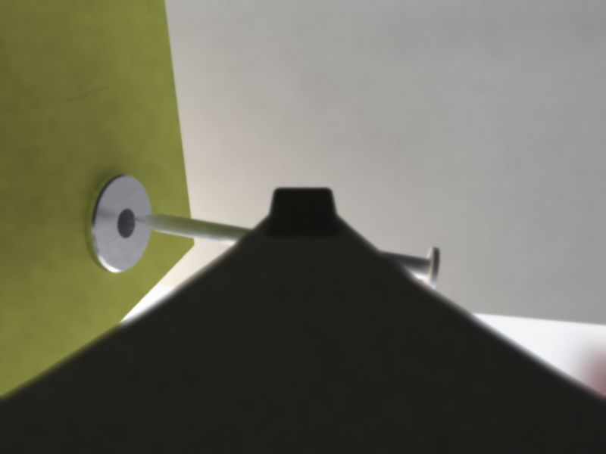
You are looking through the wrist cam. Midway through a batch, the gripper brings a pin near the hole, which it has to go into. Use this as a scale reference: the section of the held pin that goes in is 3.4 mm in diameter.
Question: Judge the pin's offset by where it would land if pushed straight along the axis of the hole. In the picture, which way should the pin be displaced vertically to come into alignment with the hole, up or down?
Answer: Down
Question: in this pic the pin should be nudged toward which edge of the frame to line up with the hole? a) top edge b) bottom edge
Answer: b
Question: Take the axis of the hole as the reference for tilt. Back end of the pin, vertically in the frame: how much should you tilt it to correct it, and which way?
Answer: 5.2°, up
